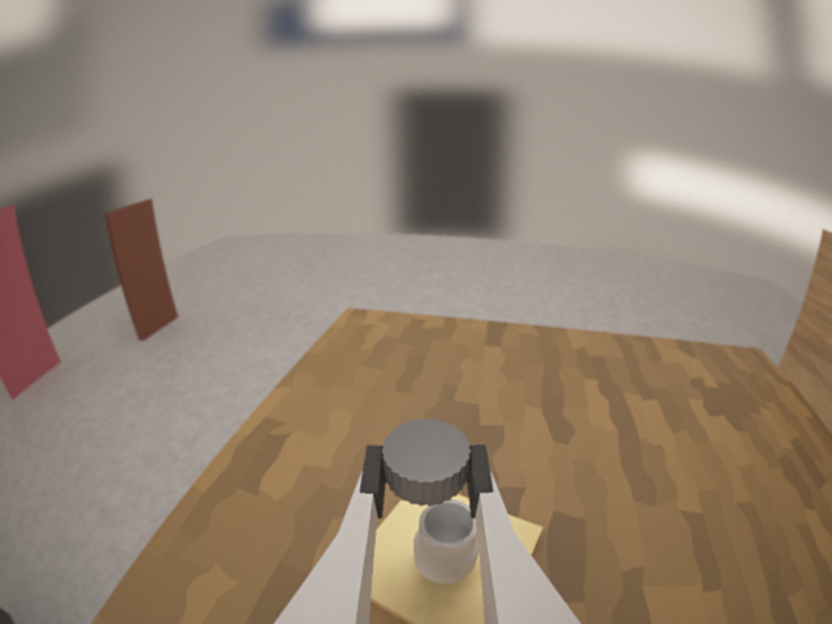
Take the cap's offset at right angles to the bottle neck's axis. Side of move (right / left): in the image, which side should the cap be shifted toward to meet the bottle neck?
Right
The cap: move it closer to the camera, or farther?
Closer
